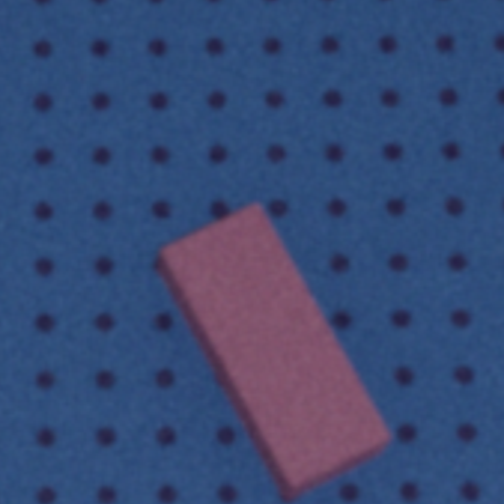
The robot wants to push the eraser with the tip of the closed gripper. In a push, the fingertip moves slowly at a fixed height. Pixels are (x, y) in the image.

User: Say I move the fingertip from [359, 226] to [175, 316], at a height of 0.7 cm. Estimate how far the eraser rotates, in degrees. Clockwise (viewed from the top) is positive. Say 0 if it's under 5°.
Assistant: -48
